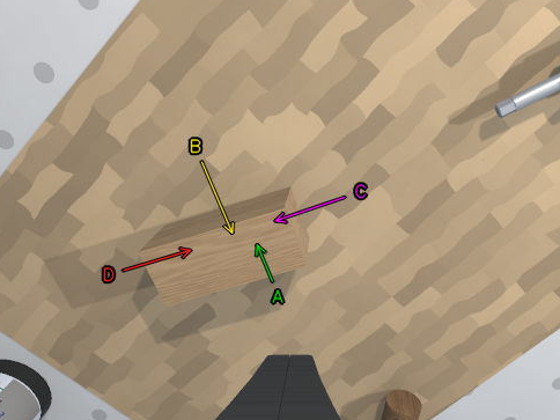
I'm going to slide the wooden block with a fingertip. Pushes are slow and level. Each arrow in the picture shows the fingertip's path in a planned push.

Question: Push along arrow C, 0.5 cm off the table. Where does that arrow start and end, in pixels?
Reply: From (345, 197) to (275, 220)

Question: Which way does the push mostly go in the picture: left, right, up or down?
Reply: left

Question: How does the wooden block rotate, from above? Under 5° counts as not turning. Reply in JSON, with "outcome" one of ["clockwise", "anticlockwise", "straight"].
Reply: {"outcome": "straight"}
